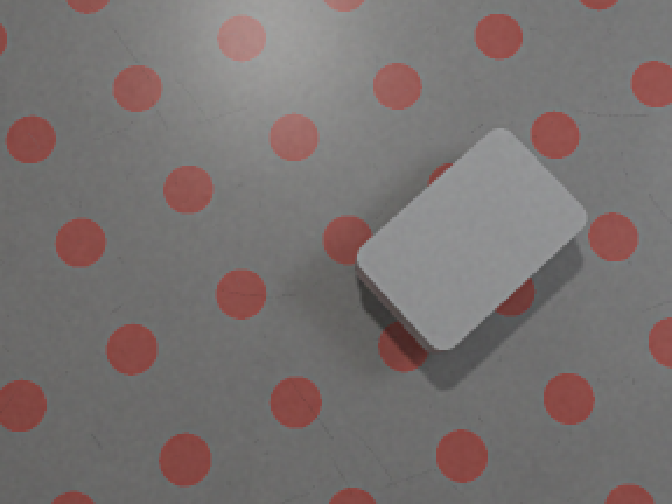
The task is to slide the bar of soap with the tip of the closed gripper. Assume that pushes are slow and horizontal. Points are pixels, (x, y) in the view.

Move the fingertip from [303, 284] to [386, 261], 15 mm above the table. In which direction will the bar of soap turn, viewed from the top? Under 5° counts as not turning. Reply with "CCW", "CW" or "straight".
straight
